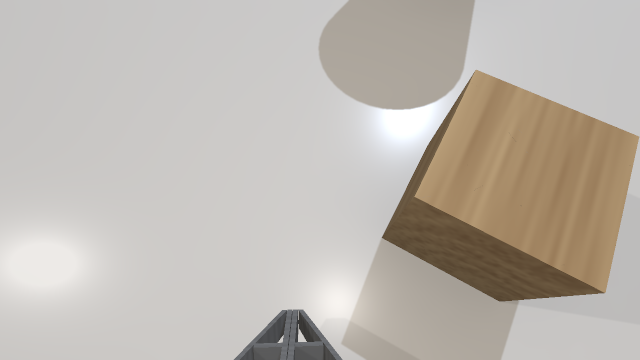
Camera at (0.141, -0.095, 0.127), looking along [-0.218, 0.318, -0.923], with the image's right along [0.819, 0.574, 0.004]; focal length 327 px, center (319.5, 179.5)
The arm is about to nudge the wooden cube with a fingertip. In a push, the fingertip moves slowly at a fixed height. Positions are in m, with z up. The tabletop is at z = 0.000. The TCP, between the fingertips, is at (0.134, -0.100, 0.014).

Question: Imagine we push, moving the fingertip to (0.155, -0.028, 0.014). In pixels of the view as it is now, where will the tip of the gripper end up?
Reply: (452, 183)

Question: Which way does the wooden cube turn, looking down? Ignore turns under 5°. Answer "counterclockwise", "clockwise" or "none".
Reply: clockwise
